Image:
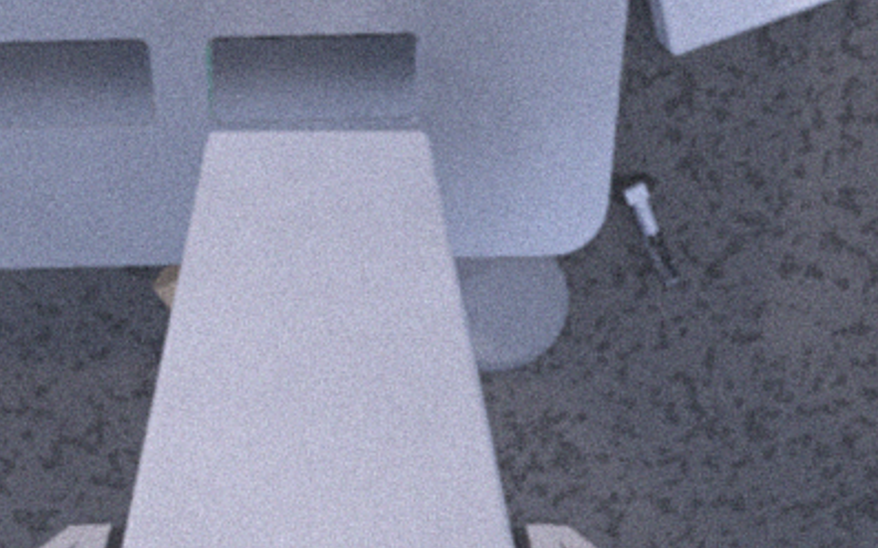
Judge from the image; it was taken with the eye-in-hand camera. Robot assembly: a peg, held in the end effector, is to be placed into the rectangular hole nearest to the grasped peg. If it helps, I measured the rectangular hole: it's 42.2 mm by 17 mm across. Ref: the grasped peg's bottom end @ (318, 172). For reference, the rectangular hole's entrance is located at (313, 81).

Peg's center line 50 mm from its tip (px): (318, 276)
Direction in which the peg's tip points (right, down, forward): [0.00, -0.55, 0.84]

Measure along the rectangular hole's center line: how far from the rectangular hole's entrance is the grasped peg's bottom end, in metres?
Can't tell exactly when looking along the axis: roughly 0.0260 to 0.0570 m. A look from the side would help.
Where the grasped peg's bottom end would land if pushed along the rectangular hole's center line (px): (315, 124)

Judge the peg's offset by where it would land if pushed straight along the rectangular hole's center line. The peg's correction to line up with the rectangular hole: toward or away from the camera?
Toward

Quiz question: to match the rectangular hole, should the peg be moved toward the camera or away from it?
Toward it

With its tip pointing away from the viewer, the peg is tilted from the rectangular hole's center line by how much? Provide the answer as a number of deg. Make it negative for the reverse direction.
-1
